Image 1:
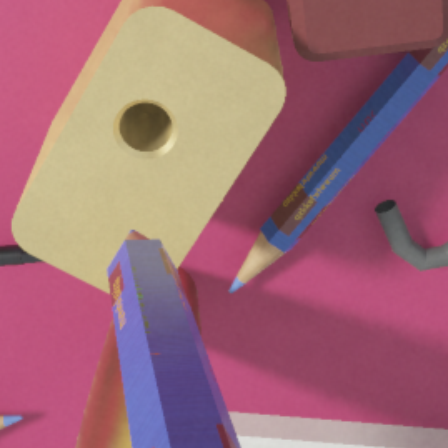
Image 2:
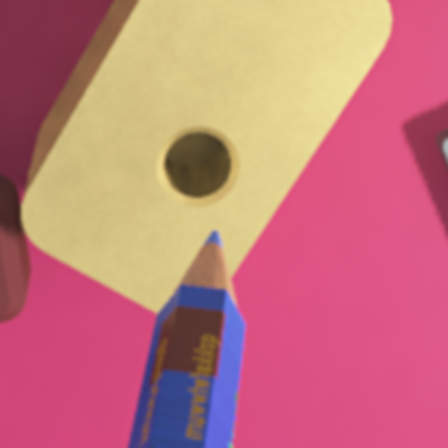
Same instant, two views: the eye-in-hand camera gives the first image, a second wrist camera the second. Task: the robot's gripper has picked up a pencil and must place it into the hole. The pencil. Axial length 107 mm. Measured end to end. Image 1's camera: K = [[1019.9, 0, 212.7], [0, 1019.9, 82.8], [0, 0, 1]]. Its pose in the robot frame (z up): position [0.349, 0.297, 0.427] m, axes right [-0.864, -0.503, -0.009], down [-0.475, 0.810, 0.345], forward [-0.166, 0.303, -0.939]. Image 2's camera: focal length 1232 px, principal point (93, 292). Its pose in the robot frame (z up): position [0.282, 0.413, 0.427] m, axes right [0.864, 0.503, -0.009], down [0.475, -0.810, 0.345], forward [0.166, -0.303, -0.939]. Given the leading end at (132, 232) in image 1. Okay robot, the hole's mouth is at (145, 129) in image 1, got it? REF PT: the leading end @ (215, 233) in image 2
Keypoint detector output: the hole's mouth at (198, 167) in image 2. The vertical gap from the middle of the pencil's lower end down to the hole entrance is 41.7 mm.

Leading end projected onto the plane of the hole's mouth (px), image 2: (193, 157)
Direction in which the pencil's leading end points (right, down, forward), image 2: [0.16, -0.54, 0.83]

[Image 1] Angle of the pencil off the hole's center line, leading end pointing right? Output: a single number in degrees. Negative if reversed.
-6
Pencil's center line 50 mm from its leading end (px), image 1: (160, 341)

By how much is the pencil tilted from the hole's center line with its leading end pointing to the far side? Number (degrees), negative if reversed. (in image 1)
14

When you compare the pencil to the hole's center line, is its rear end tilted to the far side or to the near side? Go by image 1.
Near side
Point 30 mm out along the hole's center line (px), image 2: (213, 219)
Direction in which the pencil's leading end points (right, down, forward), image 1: [-0.15, -0.13, 0.98]

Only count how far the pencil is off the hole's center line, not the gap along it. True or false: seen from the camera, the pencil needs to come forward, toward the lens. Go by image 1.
True

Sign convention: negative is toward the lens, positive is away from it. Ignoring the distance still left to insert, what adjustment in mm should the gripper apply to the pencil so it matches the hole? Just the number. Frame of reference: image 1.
-1.4
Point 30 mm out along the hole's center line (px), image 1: (133, 193)
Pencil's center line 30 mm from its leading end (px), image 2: (193, 366)

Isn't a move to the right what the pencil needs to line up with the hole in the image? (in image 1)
No

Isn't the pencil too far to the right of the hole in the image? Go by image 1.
Yes
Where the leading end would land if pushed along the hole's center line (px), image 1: (149, 136)
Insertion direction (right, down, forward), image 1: [0.01, -0.35, 0.94]

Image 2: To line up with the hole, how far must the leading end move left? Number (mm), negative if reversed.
-0.8

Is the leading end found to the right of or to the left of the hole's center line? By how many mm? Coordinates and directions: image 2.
Left, 0.8 mm
